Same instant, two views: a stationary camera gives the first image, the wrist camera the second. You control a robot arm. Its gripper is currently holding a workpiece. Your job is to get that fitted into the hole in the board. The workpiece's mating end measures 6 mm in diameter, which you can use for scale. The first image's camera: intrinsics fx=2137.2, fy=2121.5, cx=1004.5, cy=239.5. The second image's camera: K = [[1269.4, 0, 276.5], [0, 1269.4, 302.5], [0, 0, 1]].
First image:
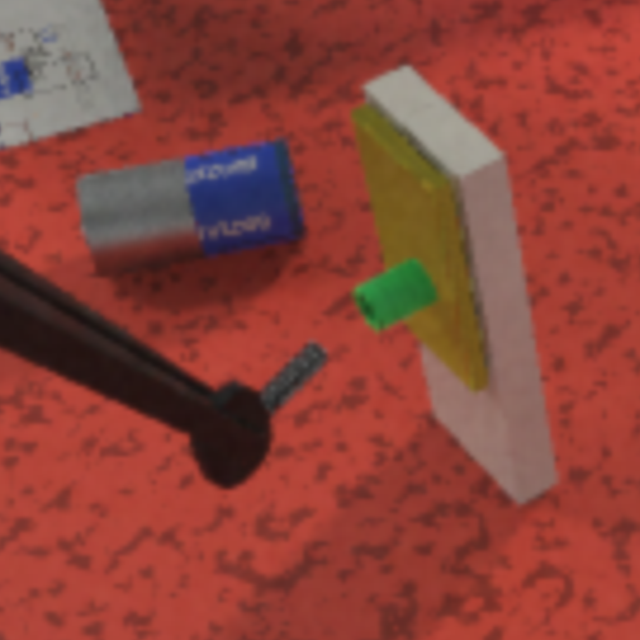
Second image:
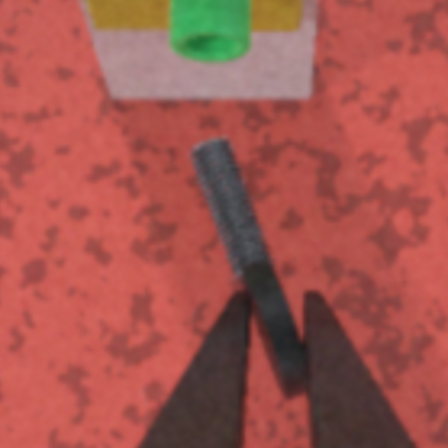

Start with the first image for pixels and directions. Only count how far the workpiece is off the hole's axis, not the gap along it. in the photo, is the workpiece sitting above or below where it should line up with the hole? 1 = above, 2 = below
2
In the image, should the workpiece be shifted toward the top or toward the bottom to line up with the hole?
Toward the top
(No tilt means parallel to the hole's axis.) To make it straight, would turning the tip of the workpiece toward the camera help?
Yes
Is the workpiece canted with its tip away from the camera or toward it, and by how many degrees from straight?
Tip away from the camera, 13.0°
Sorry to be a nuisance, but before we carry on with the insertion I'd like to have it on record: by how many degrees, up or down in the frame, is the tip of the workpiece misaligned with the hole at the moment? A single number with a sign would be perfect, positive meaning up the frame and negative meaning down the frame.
+15.2°
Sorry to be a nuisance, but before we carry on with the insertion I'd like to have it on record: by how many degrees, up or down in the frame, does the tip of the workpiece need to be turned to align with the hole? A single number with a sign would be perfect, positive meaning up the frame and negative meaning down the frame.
-15.2°
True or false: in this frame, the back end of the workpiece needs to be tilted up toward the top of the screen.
True
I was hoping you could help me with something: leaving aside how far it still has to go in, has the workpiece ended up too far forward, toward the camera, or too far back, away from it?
back
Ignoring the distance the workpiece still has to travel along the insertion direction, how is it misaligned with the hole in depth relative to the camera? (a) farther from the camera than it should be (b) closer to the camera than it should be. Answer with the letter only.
a
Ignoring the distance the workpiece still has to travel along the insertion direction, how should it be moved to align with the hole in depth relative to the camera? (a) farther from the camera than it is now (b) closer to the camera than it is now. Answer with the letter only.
b
